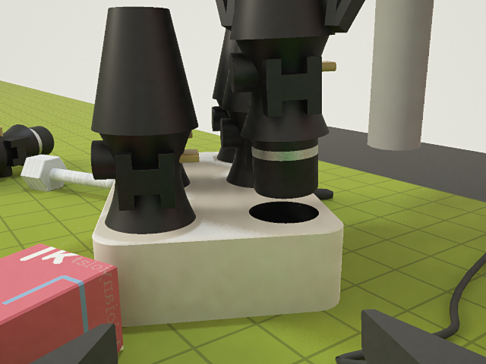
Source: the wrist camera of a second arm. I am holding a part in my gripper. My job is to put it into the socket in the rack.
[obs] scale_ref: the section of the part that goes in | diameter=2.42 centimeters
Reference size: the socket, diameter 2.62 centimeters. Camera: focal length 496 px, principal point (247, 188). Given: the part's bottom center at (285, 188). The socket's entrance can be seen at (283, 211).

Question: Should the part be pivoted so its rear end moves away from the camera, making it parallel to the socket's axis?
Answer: yes
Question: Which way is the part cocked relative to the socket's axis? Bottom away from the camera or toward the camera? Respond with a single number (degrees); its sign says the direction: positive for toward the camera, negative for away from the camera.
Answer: -2
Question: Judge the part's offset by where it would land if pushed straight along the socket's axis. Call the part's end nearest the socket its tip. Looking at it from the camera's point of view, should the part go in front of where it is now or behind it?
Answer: front
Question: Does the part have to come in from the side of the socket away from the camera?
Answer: Yes
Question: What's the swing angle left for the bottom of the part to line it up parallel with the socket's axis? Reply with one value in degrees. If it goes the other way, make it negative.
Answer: 2
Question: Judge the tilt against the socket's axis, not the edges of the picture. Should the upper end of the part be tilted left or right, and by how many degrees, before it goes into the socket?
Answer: Right, 2 degrees
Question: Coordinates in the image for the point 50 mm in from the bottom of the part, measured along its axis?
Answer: (282, 51)
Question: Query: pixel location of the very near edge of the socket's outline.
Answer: (283, 223)
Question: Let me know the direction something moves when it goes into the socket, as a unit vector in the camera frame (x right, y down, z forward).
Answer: [0.00, 0.96, 0.27]
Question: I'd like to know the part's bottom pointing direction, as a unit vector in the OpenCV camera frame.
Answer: [0.05, 0.95, 0.30]
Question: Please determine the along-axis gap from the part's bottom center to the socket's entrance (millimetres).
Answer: 8.0 mm
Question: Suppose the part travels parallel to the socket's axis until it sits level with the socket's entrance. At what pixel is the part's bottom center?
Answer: (285, 209)
